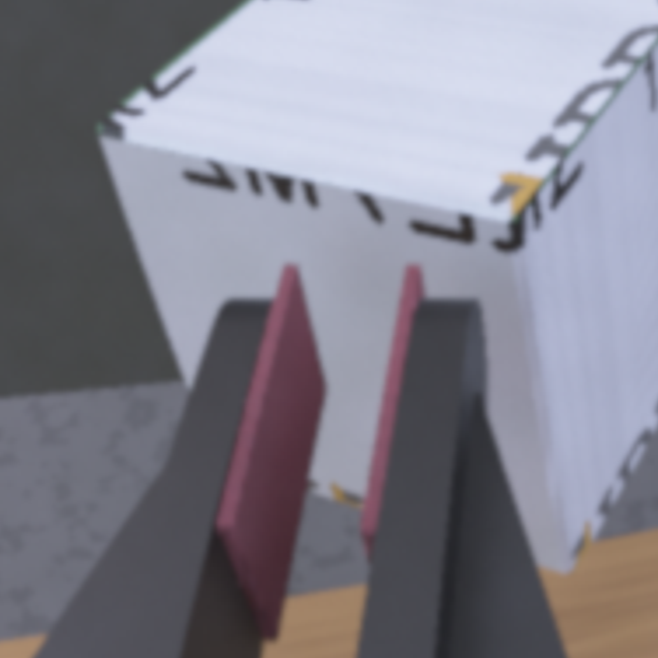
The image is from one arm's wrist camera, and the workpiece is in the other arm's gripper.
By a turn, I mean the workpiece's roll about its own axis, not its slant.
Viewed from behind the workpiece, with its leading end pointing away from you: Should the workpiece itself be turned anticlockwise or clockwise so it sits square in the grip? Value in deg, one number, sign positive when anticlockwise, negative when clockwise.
7

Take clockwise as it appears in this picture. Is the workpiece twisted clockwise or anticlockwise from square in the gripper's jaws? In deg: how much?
7° anticlockwise

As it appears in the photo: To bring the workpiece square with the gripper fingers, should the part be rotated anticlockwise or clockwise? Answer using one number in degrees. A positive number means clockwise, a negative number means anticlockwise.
7

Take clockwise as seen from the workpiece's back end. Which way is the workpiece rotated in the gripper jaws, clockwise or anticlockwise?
clockwise
